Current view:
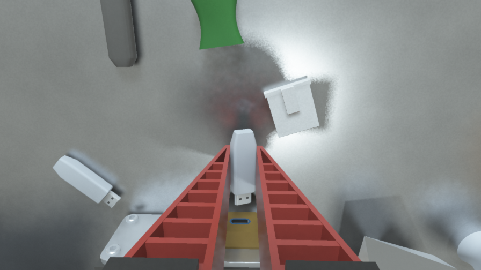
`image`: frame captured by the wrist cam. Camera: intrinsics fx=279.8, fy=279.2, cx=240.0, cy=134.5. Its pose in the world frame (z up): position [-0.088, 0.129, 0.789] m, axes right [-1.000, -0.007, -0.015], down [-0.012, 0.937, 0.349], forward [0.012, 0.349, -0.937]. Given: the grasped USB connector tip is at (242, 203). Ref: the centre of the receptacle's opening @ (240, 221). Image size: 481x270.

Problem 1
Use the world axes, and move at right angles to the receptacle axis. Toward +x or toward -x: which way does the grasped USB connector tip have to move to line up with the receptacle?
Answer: +x

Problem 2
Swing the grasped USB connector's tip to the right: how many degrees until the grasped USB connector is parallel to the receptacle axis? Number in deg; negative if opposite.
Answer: 0

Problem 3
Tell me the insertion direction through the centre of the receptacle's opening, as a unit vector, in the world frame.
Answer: [0.00, 1.00, 0.00]

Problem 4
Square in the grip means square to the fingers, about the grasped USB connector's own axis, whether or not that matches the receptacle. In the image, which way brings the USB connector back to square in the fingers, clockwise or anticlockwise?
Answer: clockwise

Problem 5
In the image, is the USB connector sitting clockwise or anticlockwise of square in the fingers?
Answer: anticlockwise

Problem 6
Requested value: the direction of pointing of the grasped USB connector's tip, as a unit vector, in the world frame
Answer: [0.00, 1.00, 0.00]

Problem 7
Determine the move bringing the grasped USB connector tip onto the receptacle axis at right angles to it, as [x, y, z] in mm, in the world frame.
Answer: [1.3, 0.0, -0.5]

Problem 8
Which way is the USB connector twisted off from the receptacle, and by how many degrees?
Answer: Counterclockwise, 20°

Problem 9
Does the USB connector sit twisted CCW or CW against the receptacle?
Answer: It sits twisted 20° CCW.

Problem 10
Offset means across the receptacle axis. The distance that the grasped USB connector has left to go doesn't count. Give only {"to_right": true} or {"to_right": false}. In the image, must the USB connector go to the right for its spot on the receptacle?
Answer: {"to_right": false}

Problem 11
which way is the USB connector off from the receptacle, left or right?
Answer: right
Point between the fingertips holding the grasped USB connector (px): (243, 161)
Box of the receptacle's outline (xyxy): [231, 219, 248, 223]
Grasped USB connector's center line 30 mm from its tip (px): (243, 145)
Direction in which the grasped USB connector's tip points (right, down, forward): [0.00, 0.94, 0.35]
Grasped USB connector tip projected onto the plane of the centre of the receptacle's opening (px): (242, 222)
